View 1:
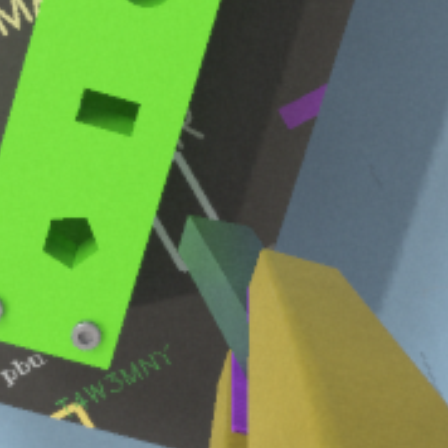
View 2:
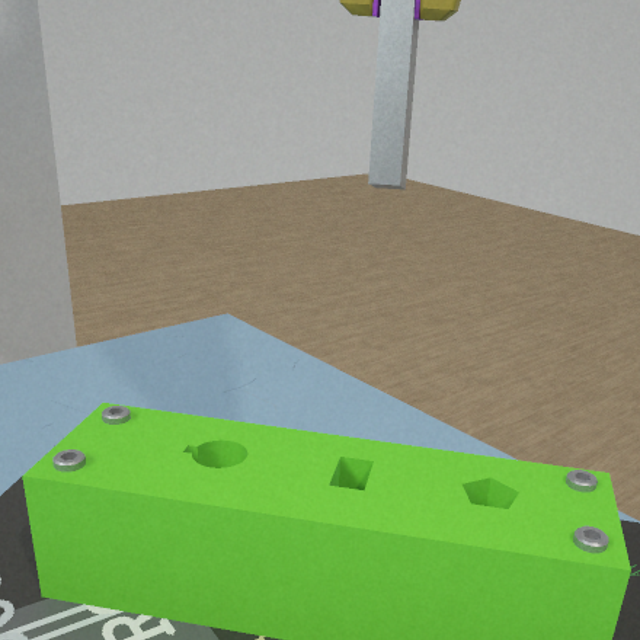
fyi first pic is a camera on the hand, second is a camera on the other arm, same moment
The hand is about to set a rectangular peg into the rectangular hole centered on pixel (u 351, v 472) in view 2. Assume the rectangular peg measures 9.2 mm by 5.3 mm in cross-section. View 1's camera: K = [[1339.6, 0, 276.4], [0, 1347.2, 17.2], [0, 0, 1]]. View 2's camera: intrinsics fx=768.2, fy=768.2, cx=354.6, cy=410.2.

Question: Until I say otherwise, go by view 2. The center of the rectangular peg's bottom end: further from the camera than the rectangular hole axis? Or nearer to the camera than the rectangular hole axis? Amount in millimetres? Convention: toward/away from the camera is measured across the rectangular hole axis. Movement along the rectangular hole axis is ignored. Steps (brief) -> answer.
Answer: View 2: leading end at (387, 186), rectangular hole at (351, 472)
View 1: leading end at (214, 238), rectangular hole at (107, 112)
Let g be the gap along the axis, d the offset away from view 2's camera, and s the offset to the right in view 2
s ≈ 2.6 mm
In view 2 it looks 49.0 mm out along the axis: 0.85 g + 0.52 d - 0.01 s = 49.0
In view 1 it looks 19.4 mm across the axis (right is positive): 0.99 d + 0.17 s = 19.4
Solving: g = 46.0 mm, d = 19.1 mm
Final answer: Further, 19.1 mm
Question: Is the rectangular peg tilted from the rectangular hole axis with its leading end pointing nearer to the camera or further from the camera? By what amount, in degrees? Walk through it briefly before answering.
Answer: If it were straight, the rectangular peg would be seen about 80° from end-on
It's seen about 94° from end-on
Its rear end leans 94 - 80 = 14° further from the camera, so its leading end points nearer to the camera
Final answer: Nearer, 14 degrees
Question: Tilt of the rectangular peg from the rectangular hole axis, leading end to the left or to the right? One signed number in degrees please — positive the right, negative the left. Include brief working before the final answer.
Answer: Leading end at (387, 186)
20 mm back along its center line: (397, 61)
If it were straight, that would be at (397, 58)
The difference has a component of 0.2 px to the right
At about 6.17 px/mm, that's 0.2 / 6.17 = 0.0 mm
Its rear end leans asin(0.0 / 20) = 0° that way
Final answer: 0
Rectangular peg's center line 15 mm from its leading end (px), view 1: (241, 283)
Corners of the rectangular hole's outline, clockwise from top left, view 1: (84, 87), (141, 103), (131, 137), (74, 121)
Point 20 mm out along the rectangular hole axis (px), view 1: (96, 146)
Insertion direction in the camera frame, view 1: [-0.04, -0.20, 0.98]
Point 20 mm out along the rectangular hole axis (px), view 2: (358, 368)
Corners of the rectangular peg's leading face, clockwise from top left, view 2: (368, 183), (400, 185), (405, 189), (375, 187)
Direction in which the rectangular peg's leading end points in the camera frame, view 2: [-0.07, 0.97, 0.22]
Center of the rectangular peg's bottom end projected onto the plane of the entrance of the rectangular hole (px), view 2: (369, 423)
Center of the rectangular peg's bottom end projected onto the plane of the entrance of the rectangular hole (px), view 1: (217, 143)
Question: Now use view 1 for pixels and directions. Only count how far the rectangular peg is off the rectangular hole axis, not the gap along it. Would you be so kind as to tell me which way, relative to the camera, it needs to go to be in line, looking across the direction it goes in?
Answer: Toward the camera
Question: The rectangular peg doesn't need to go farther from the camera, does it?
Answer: No, it doesn't.
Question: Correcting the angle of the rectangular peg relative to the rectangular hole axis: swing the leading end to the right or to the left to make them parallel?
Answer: Right
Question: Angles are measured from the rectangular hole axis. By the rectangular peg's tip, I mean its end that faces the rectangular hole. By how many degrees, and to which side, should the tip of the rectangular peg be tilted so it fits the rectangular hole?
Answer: 14° to the right
